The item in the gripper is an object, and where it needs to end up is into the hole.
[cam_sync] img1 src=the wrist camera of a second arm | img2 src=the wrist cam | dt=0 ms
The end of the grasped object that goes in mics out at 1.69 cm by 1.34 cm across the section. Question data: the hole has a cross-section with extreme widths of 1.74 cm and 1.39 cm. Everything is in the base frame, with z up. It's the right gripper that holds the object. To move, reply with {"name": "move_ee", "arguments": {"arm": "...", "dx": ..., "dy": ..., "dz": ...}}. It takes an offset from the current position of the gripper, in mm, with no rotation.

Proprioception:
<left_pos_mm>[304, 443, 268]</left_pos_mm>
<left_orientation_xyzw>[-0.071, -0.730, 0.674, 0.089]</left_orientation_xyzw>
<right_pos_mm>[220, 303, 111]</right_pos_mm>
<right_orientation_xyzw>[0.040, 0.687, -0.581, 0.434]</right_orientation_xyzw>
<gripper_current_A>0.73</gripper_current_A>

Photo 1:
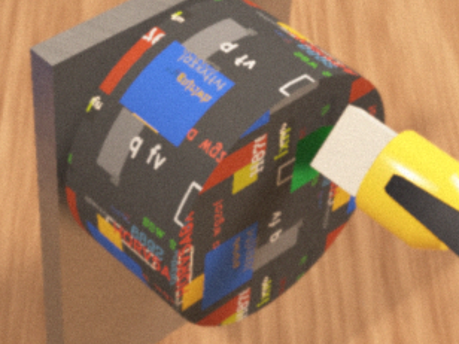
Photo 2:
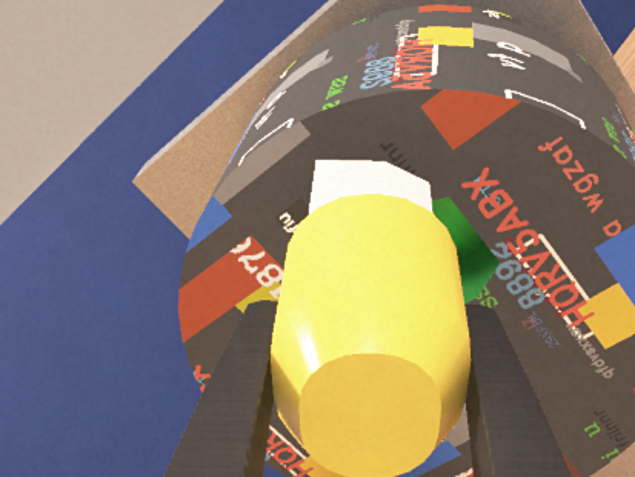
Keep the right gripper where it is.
{"name": "move_ee", "arguments": {"arm": "right", "dx": 0, "dy": 0, "dz": 0}}
